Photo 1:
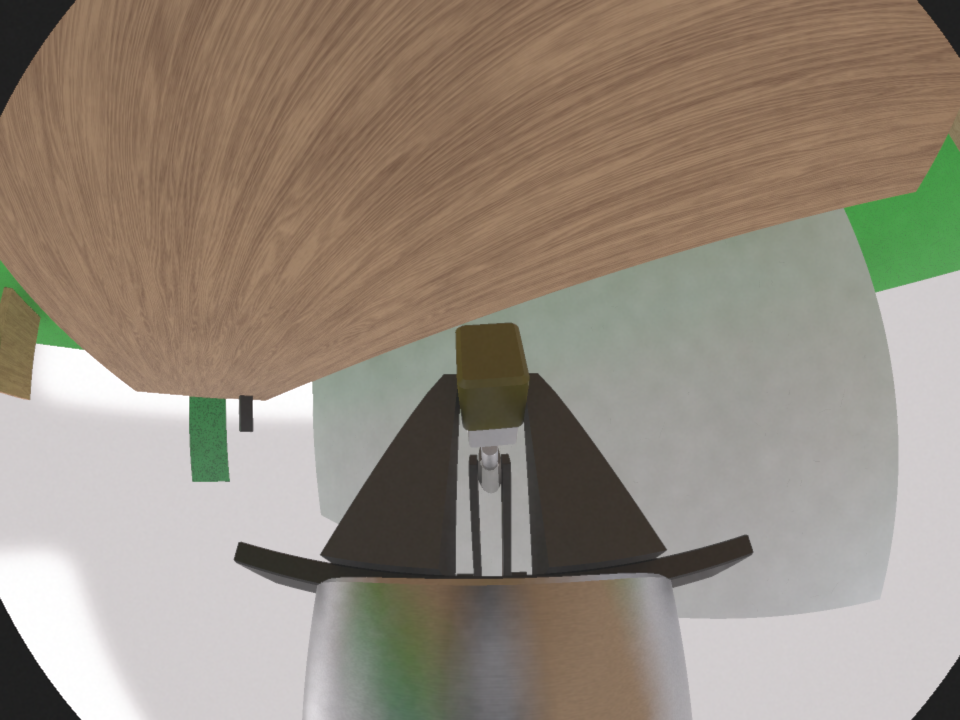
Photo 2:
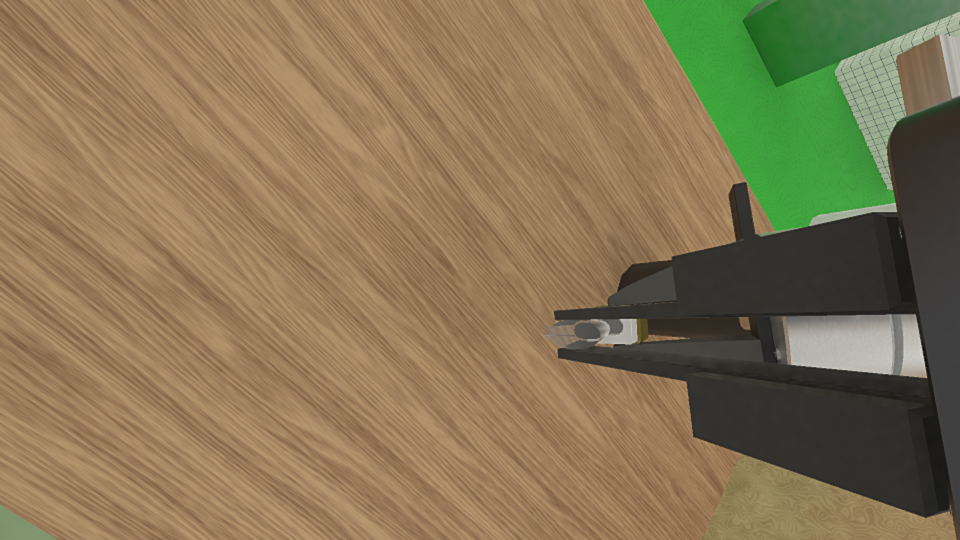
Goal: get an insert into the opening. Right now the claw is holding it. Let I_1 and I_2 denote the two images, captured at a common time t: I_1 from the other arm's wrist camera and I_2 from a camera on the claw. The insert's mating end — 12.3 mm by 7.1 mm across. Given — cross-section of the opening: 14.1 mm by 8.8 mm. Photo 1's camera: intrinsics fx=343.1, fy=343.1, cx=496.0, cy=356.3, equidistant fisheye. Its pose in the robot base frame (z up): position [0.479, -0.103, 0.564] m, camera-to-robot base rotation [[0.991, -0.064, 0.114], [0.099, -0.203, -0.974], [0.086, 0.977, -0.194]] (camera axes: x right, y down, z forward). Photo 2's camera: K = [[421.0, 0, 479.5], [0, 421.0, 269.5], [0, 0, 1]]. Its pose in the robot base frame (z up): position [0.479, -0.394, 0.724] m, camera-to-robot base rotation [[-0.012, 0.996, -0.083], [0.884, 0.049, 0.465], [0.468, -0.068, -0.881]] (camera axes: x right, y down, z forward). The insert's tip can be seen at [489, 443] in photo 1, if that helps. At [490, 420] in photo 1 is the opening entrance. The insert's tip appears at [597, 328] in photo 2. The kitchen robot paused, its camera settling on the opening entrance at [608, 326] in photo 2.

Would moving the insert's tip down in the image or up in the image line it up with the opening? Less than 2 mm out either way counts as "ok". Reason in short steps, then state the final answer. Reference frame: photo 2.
Tip at [597, 328], opening at [608, 326]
Gap along the axis ≈ 19.5 mm
Pushed straight in, it lands at [607, 325]
Its miss has a component of 0.7 px up in the image
Scale that way ≈ 1.96 px/mm
Offset = 0.7 / 1.96 = 0.4 mm
Answer: ok
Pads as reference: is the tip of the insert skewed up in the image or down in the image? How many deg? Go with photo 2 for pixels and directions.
0 degrees
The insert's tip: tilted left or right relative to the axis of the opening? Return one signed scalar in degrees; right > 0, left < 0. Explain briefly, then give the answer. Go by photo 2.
Tip at [597, 328]
30 mm back along its center line: [577, 333]
If it were straight, that would be at [577, 333]
The difference has a component of 0.1 px left
At about 2.37 px/mm, that's 0.1 / 2.37 = 0.0 mm
Its rear end leans asin(0.0 / 30) = 0° that way
Answer: 0
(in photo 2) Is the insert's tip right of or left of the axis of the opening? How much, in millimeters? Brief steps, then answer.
Tip at [597, 328], opening at [608, 326]
Gap along the axis ≈ 19.5 mm
Pushed straight in, it lands at [607, 325]
Its miss has a component of 1.3 px left
Scale that way ≈ 1.98 px/mm
Offset = 1.3 / 1.98 = 0.7 mm
Answer: Left, 0.7 mm
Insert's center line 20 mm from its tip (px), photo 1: [489, 462]
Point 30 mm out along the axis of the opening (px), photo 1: [490, 455]
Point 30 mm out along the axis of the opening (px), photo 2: [592, 331]
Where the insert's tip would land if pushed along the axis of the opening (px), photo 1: [489, 419]
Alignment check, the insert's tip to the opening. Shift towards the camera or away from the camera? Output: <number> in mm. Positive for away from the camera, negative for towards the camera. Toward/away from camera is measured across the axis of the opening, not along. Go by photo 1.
-0.6
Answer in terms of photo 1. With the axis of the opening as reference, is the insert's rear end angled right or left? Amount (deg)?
0 degrees
